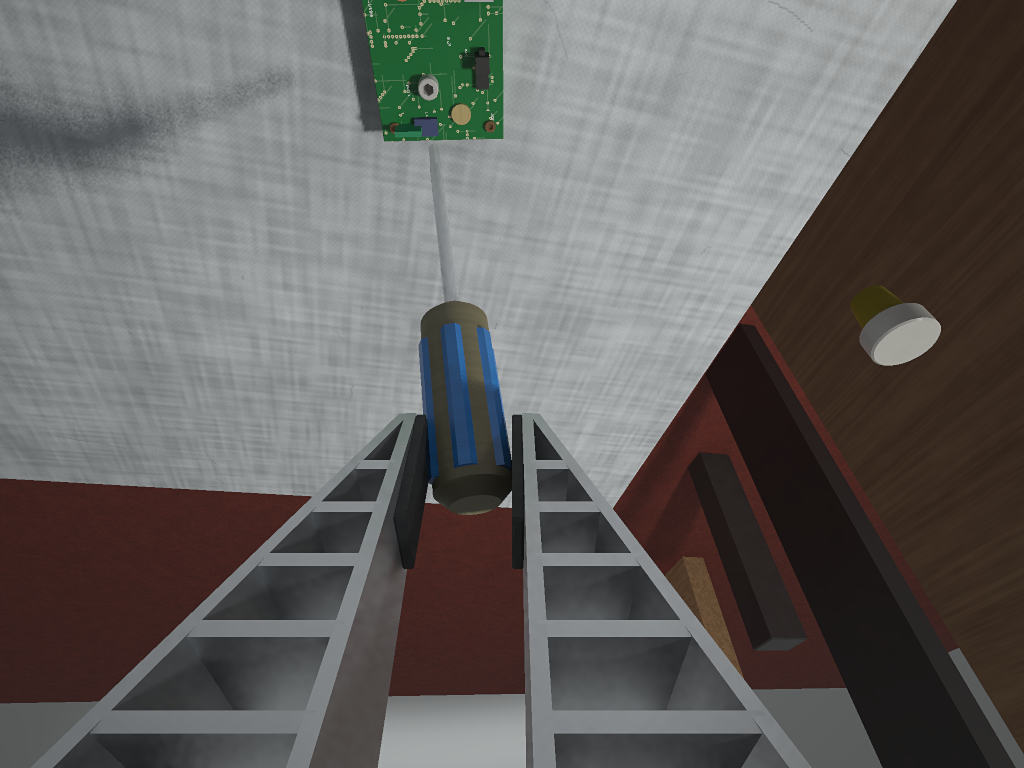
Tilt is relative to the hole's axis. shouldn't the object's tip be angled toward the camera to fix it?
no
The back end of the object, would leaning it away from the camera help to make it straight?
No
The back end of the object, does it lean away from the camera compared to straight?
Yes
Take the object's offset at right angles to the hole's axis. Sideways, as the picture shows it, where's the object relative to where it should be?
Too far right
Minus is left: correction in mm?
-3.3 mm
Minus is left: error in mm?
3.3 mm
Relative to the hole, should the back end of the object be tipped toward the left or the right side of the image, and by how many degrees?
Toward the left side, 6 degrees
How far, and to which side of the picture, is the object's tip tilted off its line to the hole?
6° to the left
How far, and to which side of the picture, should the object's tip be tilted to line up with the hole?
6° to the right
